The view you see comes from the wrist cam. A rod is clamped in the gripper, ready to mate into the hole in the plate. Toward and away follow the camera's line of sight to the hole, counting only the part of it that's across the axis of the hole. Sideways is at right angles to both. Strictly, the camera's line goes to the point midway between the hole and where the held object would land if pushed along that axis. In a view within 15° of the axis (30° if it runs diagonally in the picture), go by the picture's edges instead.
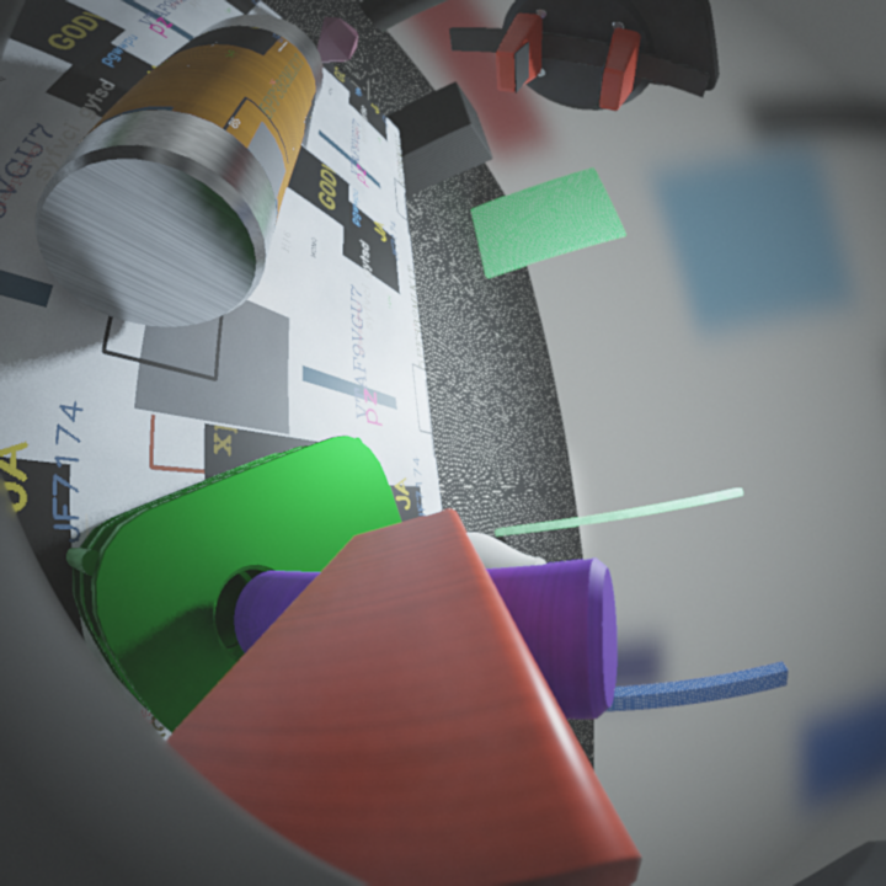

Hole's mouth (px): (258, 616)
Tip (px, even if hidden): (273, 619)
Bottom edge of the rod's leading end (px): (268, 660)
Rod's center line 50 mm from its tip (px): (481, 641)
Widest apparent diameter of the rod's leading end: 84 px
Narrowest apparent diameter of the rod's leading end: 68 px
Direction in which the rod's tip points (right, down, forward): [-0.87, 0.19, 0.45]
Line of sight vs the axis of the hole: 35 degrees
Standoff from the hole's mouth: 5.8 mm
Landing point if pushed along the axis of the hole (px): (258, 616)
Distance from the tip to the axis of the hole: 0.0 mm
